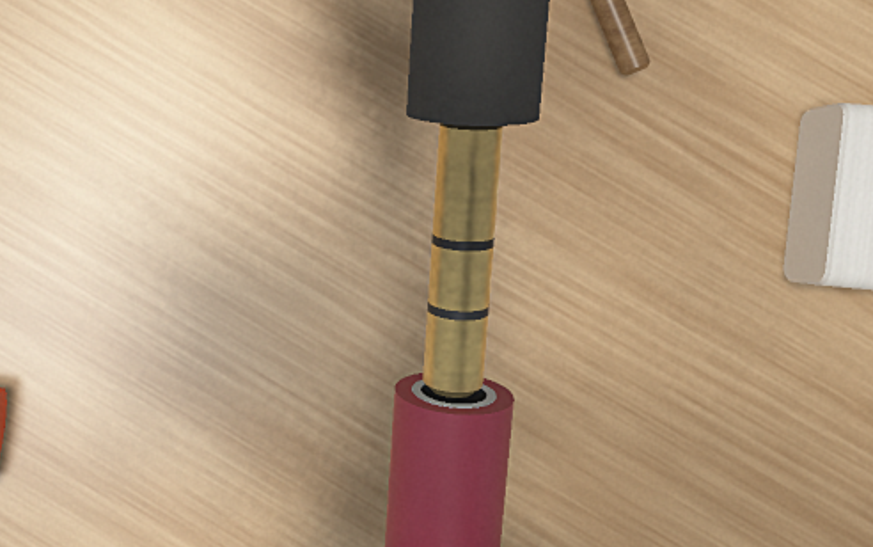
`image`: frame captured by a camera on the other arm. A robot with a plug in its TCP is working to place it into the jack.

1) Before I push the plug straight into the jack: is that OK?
Yes. It's lined up and straight, so slide it straight in.

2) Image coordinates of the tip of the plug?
(451, 390)

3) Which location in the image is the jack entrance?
(453, 392)

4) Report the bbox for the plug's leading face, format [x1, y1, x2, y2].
[431, 382, 472, 397]

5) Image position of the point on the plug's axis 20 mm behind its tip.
(464, 211)

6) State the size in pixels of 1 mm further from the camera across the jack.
3.3

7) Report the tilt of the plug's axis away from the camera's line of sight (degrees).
69

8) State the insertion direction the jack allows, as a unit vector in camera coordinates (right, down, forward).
[0.00, 0.96, 0.27]

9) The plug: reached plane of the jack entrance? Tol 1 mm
yes

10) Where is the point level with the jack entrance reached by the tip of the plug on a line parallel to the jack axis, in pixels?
(451, 391)
